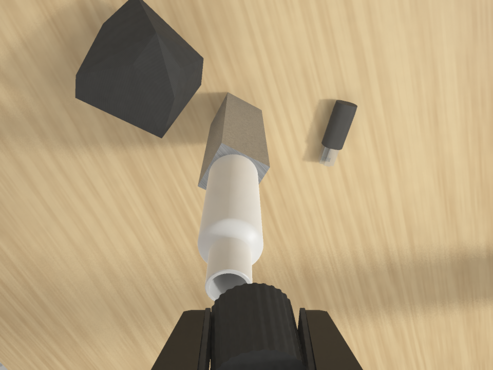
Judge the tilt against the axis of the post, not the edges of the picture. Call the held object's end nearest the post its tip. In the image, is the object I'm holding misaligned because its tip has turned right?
No
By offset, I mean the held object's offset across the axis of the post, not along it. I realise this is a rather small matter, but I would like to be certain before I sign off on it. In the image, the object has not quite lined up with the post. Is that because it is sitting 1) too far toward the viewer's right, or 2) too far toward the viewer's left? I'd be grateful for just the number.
1
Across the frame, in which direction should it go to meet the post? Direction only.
left
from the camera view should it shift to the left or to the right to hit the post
to the left
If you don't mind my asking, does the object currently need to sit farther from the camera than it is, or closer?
farther
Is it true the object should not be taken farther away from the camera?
No
